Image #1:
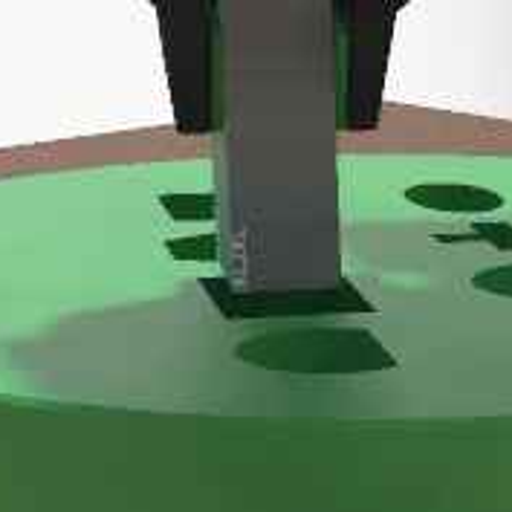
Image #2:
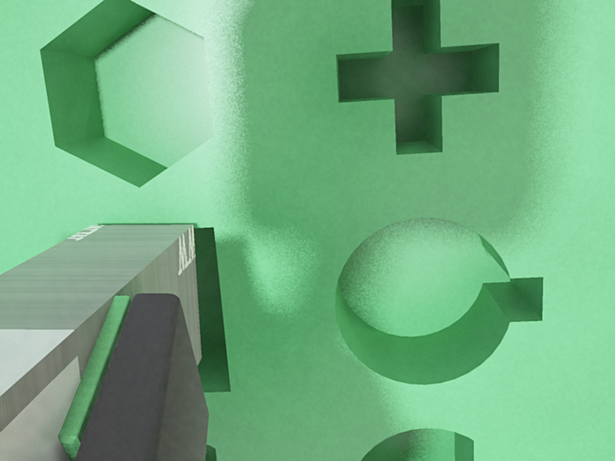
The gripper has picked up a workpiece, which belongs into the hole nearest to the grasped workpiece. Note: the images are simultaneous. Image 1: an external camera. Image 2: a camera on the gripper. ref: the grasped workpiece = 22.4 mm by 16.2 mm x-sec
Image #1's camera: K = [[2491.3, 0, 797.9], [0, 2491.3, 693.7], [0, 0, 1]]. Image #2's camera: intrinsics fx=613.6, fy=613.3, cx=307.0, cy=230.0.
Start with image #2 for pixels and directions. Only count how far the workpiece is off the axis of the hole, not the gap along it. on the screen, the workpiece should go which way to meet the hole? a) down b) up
a
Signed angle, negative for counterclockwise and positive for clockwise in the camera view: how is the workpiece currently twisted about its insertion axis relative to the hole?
3°
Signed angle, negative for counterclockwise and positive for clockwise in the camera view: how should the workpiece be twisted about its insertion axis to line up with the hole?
-3°
